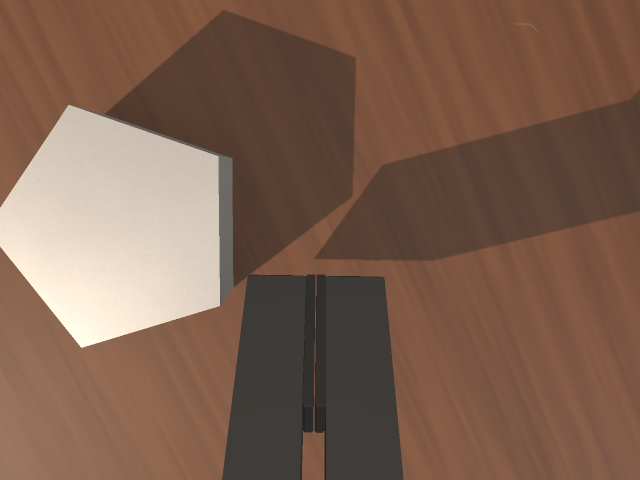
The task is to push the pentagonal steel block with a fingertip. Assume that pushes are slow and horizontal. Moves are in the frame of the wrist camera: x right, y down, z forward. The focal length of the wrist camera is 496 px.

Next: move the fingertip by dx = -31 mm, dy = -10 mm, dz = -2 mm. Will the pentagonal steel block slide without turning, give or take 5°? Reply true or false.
true
